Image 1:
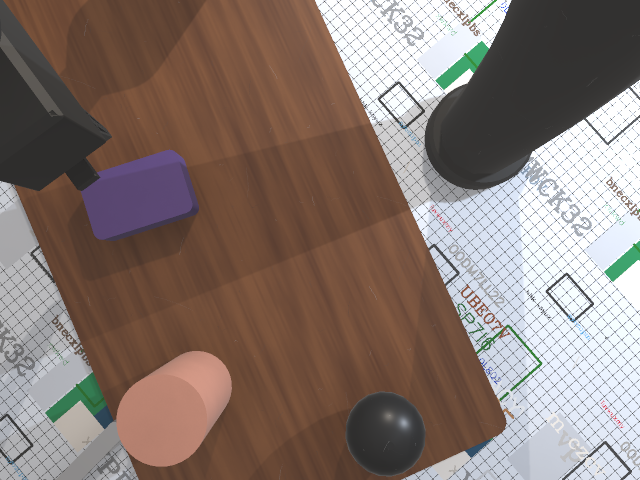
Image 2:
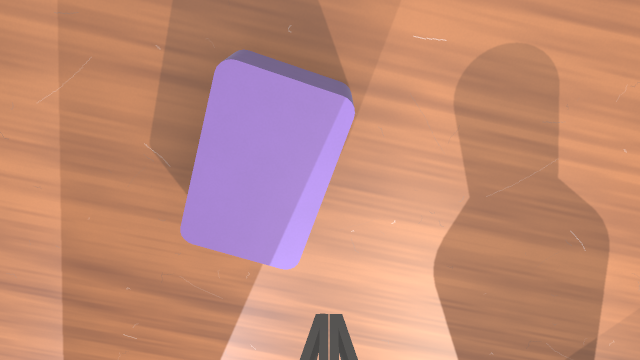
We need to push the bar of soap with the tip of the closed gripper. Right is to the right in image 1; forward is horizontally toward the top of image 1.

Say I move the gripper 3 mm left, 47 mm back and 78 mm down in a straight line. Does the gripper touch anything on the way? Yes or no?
Yes
